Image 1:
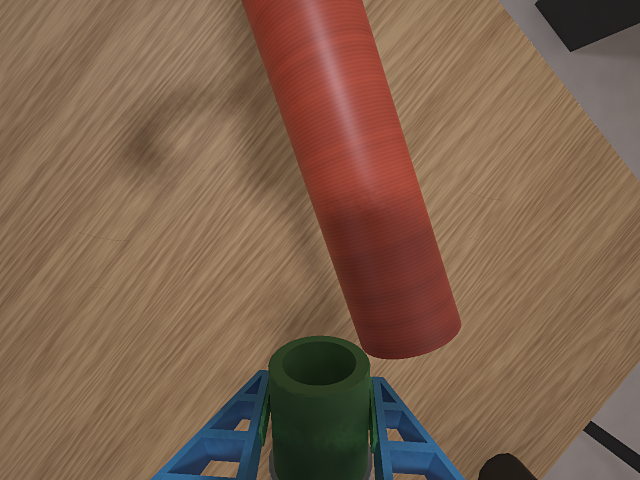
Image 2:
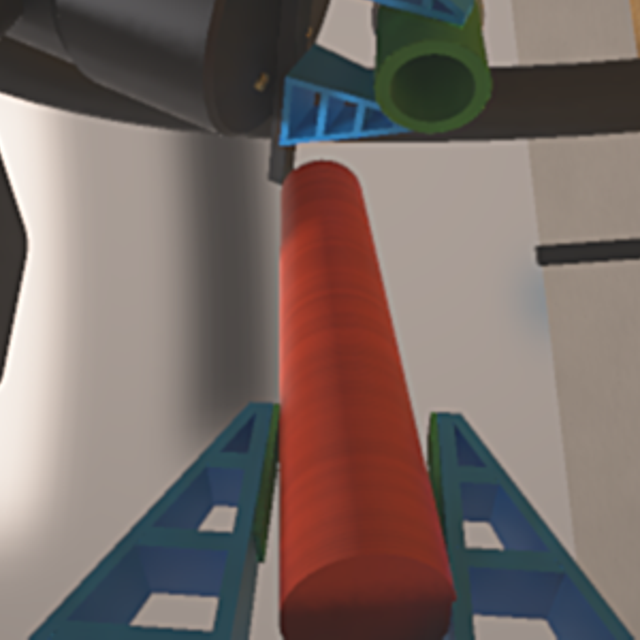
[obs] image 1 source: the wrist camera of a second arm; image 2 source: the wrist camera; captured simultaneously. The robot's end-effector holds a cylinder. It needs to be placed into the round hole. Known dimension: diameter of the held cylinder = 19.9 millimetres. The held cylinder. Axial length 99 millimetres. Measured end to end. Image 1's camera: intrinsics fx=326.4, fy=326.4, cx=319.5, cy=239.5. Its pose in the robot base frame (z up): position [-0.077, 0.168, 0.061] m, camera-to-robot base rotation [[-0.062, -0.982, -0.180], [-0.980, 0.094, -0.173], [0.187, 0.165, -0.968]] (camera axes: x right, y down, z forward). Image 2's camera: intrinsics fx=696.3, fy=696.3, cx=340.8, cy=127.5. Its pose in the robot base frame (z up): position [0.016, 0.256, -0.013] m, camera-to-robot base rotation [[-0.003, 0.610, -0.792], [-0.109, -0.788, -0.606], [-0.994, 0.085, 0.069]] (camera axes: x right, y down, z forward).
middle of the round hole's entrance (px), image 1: (319, 361)
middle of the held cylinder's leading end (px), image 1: (408, 330)
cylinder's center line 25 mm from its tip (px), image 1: (369, 212)
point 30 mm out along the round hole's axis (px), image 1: (317, 262)
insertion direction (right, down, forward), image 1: [0.01, 0.97, 0.23]
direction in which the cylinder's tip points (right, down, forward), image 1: [0.33, 0.94, 0.11]
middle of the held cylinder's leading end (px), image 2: (321, 196)
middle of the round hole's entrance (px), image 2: (432, 89)
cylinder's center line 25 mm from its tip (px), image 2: (327, 253)
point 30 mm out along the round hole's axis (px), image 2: (437, 172)
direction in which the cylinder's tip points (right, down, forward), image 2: [-0.08, -0.38, 0.92]
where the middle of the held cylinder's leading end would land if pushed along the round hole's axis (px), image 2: (328, 134)
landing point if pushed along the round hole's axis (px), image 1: (403, 428)
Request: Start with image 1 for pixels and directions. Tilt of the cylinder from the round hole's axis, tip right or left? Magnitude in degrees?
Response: 19° right
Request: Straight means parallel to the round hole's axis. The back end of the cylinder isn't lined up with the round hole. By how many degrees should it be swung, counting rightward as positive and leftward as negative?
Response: +19°
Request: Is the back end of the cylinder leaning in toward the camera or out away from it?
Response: away
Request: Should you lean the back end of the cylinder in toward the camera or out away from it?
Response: toward
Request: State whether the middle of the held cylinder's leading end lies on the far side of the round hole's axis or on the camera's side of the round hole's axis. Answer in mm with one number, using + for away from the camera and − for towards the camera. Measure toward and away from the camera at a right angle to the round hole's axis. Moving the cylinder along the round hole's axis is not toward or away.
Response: -22.6
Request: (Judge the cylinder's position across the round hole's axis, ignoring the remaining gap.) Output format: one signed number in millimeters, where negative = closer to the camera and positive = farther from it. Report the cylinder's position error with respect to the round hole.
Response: -22.6
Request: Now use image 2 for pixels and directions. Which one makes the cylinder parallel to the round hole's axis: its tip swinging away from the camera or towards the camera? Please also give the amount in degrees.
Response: 18° towards
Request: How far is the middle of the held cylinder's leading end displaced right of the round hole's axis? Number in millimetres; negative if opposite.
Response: -26.4
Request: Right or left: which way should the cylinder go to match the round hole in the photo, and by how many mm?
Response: Right, 26.4 mm
